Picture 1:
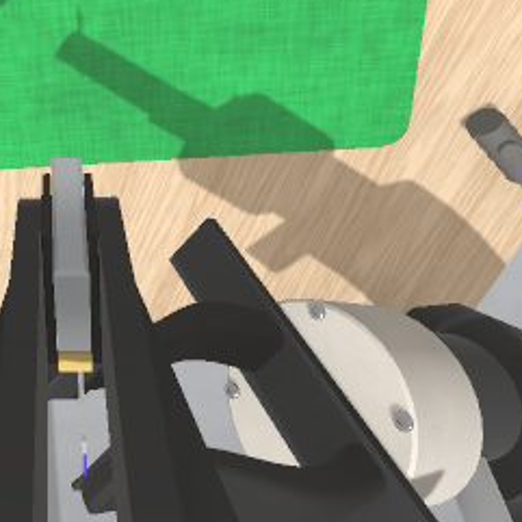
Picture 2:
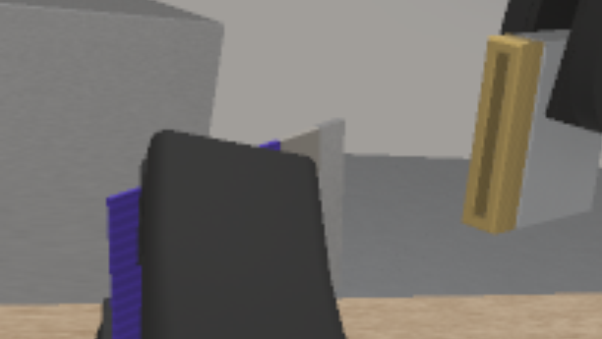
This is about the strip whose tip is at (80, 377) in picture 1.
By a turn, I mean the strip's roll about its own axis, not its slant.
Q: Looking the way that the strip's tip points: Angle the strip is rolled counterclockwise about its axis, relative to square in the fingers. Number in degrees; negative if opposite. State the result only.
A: 22.1
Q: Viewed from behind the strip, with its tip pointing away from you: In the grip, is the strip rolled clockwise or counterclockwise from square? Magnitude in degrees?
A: counterclockwise, 22.1 deg
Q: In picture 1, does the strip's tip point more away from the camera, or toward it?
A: toward
